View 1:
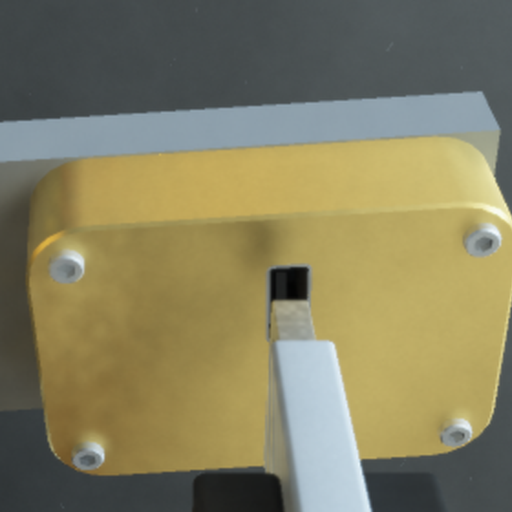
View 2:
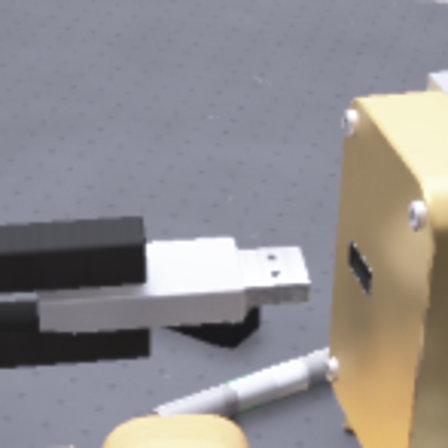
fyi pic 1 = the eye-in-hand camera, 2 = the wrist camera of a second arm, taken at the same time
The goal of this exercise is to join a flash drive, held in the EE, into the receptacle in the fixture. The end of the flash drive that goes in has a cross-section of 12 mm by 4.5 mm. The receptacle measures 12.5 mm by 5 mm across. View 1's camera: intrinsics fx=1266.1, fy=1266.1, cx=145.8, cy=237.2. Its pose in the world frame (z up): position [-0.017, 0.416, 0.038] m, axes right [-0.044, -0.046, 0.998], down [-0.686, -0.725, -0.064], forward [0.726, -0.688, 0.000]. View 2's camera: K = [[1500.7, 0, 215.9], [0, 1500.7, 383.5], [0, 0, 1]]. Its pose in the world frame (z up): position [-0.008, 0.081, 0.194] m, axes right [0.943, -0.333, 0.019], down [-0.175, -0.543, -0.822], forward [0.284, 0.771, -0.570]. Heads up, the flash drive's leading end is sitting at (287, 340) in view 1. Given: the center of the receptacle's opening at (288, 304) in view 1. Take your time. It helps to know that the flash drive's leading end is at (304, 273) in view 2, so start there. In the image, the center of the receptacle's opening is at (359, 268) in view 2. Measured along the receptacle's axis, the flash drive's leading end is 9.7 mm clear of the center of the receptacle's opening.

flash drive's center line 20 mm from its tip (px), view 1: (304, 444)
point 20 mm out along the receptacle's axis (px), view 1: (309, 413)
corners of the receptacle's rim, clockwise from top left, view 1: (269, 268), (308, 266), (306, 338), (269, 340)
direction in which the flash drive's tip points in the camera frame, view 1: [0.00, -0.51, 0.86]
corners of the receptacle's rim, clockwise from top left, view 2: (350, 239), (371, 273), (369, 297), (348, 263)
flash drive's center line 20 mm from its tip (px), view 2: (195, 281)
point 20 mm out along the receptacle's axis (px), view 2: (253, 279)
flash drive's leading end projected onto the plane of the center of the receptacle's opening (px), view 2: (355, 268)
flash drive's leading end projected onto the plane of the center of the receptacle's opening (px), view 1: (277, 290)
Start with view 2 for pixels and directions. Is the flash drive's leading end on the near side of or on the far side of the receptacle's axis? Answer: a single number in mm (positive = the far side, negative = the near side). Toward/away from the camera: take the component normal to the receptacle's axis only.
2.9
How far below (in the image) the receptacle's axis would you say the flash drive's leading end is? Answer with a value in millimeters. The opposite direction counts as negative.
-0.1
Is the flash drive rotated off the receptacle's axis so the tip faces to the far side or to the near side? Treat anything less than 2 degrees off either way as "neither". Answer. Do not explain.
near side
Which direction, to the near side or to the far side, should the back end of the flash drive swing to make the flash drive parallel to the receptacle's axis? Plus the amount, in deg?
6.8 degrees to the near side
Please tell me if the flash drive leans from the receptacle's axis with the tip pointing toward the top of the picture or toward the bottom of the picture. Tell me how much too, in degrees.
2.0 degrees down
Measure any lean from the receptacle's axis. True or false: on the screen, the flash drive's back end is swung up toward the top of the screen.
True
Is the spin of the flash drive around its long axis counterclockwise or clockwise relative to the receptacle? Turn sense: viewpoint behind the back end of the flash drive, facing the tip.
clockwise
